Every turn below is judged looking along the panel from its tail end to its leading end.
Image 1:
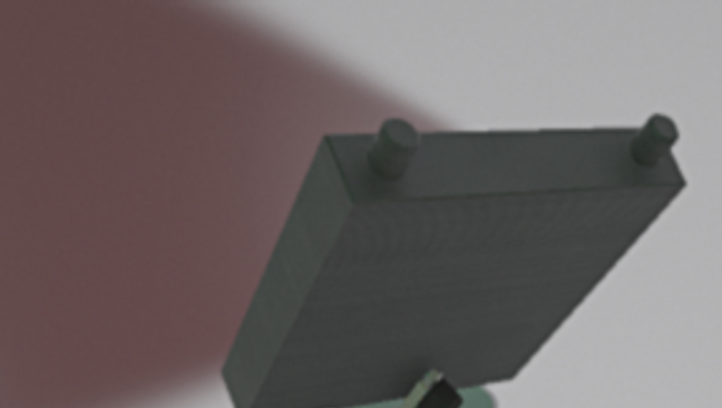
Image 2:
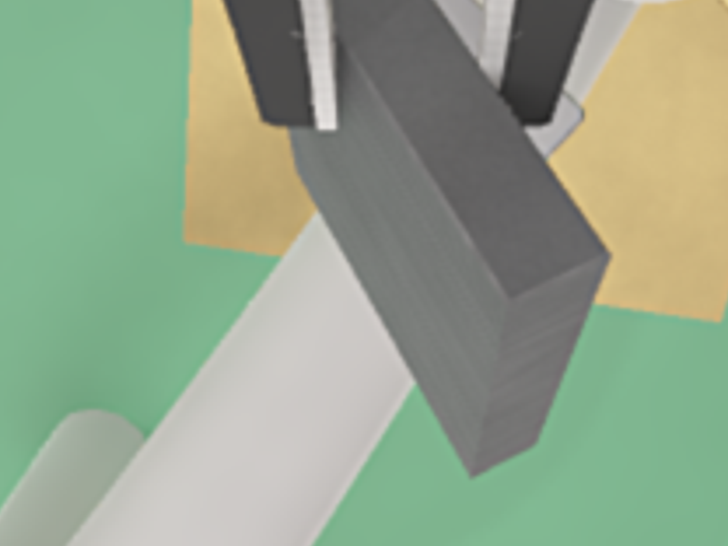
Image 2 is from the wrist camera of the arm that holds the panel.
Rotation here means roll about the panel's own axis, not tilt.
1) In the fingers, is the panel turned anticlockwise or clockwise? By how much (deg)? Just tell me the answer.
Anticlockwise, 29°
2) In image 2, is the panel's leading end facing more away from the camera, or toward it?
Away
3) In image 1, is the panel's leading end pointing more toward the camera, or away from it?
Toward
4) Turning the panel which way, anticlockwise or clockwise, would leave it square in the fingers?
Clockwise
